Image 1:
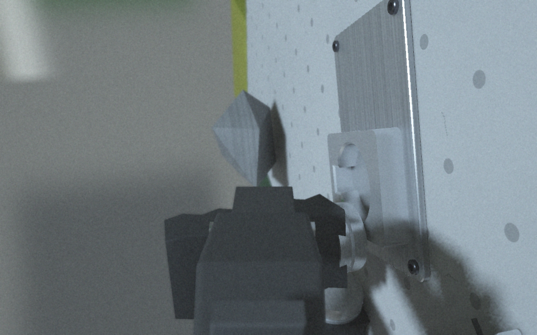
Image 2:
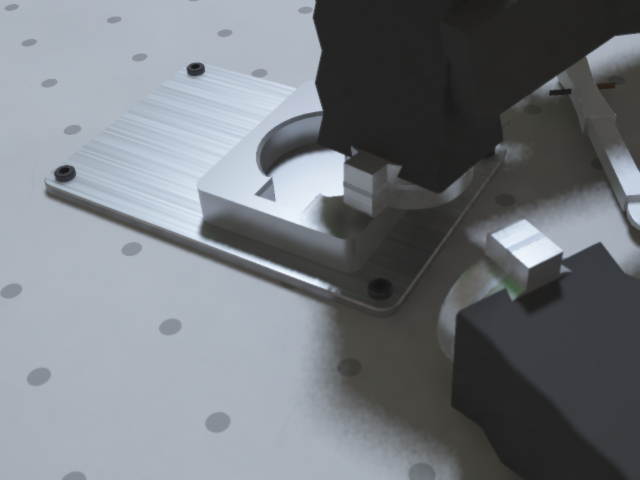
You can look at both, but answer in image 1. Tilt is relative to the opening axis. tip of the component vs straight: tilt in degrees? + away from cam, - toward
+3.4°
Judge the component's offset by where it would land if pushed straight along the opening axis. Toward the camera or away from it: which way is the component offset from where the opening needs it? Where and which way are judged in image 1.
Away
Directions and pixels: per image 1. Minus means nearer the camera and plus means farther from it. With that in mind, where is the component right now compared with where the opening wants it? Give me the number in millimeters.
+6.0 mm
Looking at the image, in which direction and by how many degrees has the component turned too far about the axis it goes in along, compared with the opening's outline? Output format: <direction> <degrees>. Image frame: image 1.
clockwise 7.9
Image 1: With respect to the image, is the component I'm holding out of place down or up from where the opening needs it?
down
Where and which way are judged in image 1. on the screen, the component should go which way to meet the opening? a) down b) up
b
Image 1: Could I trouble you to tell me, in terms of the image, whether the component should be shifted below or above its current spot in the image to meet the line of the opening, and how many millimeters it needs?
Above, 22.4 mm
